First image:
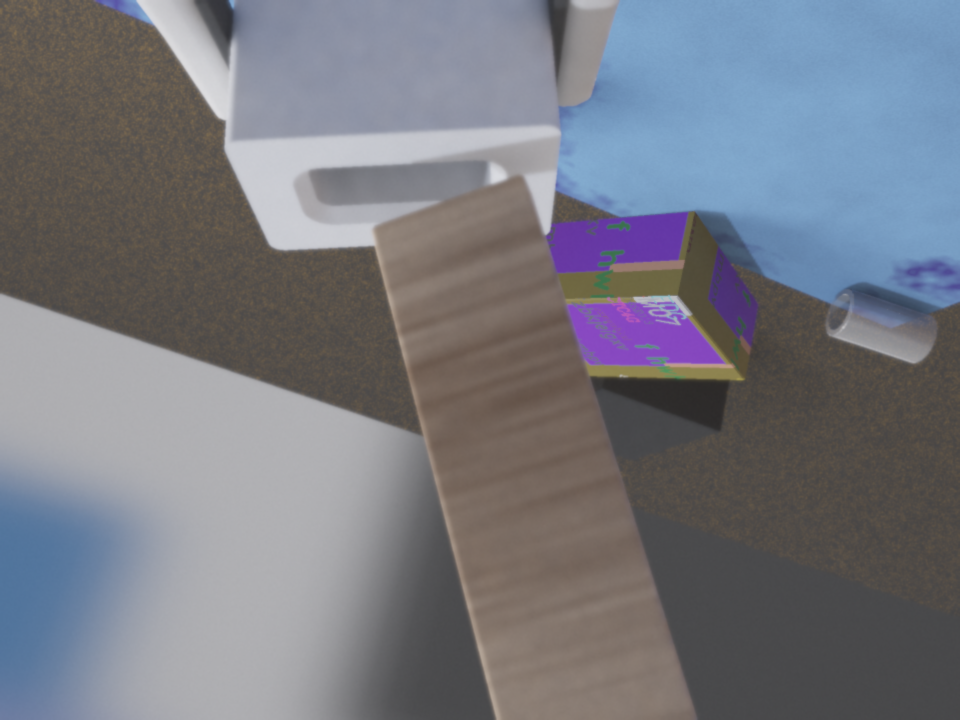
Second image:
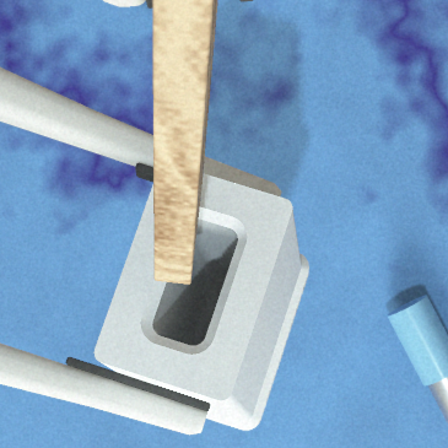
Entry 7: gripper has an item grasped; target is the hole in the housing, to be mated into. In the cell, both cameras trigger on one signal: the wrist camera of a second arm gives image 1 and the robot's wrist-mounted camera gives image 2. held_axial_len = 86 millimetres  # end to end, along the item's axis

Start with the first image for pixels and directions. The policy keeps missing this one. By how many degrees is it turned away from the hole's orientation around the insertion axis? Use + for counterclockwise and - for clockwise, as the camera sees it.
13.3°
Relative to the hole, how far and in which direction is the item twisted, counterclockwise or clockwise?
It's twisted 13.3° counterclockwise.
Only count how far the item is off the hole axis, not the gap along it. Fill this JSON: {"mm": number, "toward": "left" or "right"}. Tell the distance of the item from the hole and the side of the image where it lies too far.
{"mm": 5.3, "toward": "right"}
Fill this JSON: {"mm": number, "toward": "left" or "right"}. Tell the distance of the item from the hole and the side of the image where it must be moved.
{"mm": 5.3, "toward": "left"}
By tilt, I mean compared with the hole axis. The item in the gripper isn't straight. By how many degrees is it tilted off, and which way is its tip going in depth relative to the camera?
4.7°, tip toward the camera
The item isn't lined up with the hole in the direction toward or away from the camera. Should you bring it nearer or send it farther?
Farther
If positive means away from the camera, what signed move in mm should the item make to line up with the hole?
+4.2 mm
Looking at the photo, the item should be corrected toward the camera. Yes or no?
No
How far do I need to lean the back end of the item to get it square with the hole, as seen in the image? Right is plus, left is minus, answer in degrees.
-12.5°
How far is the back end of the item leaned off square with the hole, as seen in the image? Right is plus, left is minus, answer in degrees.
12.5°
